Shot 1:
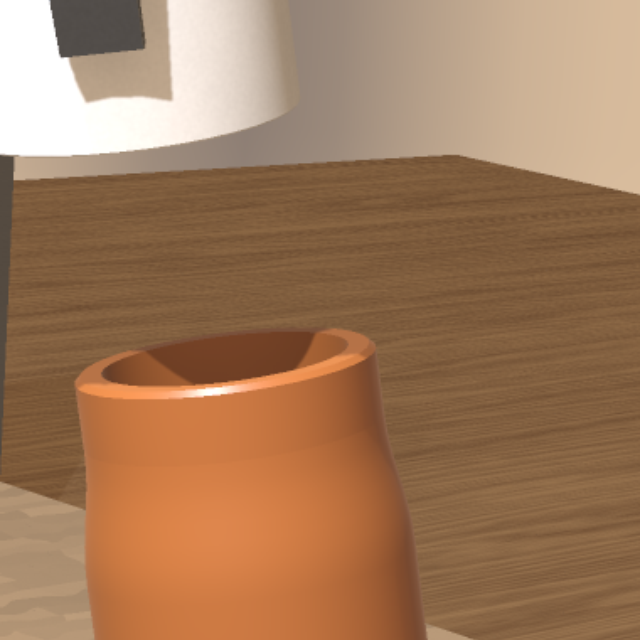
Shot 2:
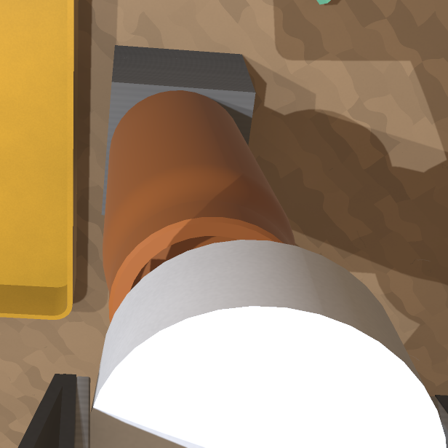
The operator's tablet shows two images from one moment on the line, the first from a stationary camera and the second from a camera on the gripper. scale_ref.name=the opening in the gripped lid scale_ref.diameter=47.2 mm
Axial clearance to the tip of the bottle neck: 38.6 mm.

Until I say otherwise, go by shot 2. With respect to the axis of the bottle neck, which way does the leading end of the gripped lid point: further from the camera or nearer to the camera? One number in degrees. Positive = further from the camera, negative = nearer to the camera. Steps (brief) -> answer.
If it were straight, the gripped lid would be seen about 34° from end-on
It's seen about 33° from end-on
Its back end leans 34 - 33 = 1° nearer to the camera, so its leading end points further from the camera
So: 1
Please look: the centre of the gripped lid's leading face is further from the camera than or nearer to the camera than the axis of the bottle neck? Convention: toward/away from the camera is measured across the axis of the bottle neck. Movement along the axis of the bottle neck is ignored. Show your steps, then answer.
Shot 2: leading end at x=247, y=374, bottle neck at x=209, y=312
Shot 1: leading end at x=131, y=117, bottle neck at x=225, y=358
Let g be the gap along the axis, d the offset away from shot 2's camera, and s the offset to the right in shot 2
s ≈ 4.4 mm
In shot 2 it looks 11.6 mm out along the axis: 0.49 g + 0.87 d - 0.02 s = 11.6
In shot 1 it looks 38.3 mm out along the axis: 0.98 g + 0.05 d + 0.18 s = 38.3
Solving: g = 38.7 mm, d = -8.4 mm
So: Nearer
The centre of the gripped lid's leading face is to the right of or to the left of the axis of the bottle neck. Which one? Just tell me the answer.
Right
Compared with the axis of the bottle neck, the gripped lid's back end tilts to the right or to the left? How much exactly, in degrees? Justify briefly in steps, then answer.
Leading end at x=247, y=374
10 mm back along its center line: x=252, y=409
If it were straight, that would be at x=257, y=409
The difference has a component of 4.6 px to the left
At about 6.19 px/mm, that's 4.6 / 6.19 = 0.7 mm
Its back end leans asin(0.7 / 10) = 4° that way, so its leading end points to the right
So: 4 deg left
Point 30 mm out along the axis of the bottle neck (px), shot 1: x=200, y=167
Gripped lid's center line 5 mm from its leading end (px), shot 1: x=126, y=85
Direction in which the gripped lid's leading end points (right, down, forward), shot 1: [0.08, 0.95, 0.30]
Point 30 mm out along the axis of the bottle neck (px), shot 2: x=226, y=390
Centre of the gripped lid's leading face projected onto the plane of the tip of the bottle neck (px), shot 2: x=221, y=275
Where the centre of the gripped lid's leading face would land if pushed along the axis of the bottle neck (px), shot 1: x=164, y=363
